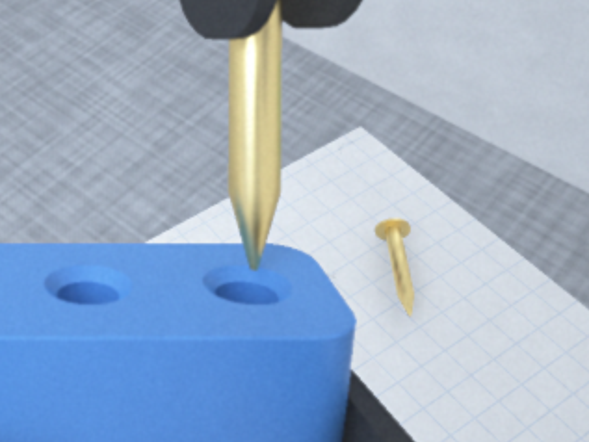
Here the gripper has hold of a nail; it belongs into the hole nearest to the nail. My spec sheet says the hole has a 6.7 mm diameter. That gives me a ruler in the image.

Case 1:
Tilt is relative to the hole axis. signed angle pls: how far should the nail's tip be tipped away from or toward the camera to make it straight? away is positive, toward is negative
+19°

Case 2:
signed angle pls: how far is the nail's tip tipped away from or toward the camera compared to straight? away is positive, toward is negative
-19°

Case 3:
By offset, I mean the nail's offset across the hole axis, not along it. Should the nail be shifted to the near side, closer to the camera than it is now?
Yes

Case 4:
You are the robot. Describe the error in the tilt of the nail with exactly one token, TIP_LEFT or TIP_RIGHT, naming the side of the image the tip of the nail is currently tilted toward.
TIP_RIGHT

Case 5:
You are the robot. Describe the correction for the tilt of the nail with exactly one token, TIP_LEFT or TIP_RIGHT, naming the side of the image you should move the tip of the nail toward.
TIP_LEFT

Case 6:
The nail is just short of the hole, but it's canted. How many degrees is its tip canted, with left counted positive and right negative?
-4°
